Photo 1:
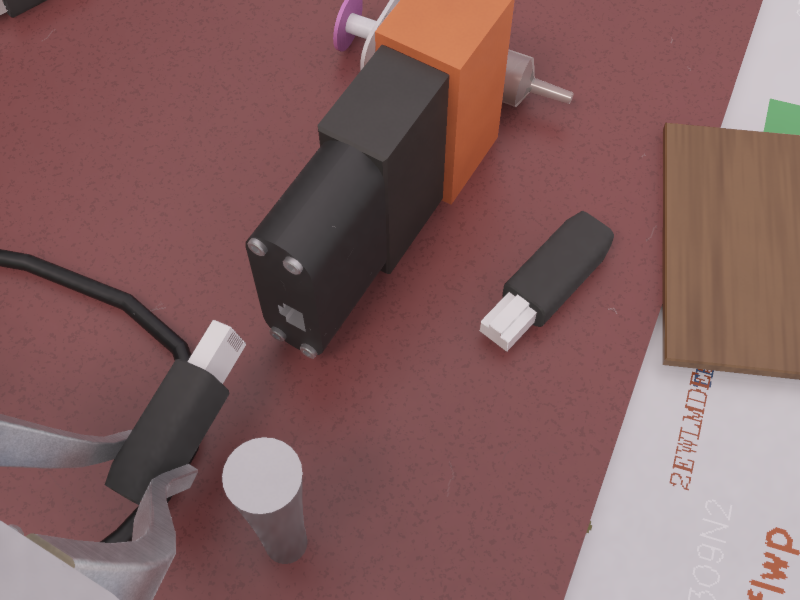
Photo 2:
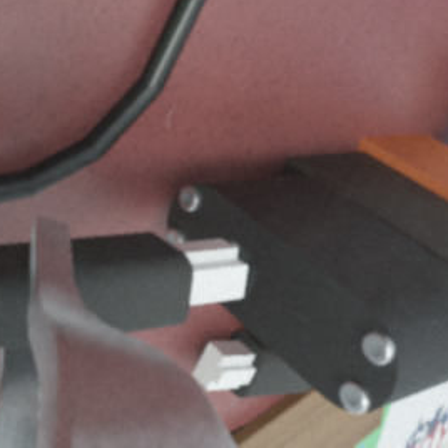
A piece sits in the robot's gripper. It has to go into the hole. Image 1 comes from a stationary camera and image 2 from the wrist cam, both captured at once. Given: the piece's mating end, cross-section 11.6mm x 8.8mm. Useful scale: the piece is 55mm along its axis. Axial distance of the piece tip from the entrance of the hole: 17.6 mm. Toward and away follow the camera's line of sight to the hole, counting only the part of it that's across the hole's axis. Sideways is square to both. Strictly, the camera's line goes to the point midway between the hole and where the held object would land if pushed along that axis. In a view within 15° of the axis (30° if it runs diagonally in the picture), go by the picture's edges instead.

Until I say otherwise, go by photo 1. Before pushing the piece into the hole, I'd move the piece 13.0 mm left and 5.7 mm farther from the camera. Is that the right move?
No. That move goes the wrong way. Swing the piece's tail end 5.7 deg left and 5.7 deg closer to the camera, pivoting on its tip. Twist it 13.1 deg clockwise, as seen from its tail end. Move the piece 13.0 mm right and 5.7 mm farther from the camera. Then slide it straight in.
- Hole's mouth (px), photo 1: (294, 317)
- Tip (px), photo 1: (230, 331)
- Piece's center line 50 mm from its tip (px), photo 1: (139, 481)
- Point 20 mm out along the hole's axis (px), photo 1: (257, 368)
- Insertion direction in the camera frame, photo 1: [0.51, -0.75, 0.41]
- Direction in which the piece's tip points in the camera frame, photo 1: [0.46, -0.83, 0.31]
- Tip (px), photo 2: (226, 269)
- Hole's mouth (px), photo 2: (233, 269)
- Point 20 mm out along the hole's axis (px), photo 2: (170, 281)
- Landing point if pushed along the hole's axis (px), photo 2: (282, 259)
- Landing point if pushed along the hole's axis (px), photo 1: (263, 287)
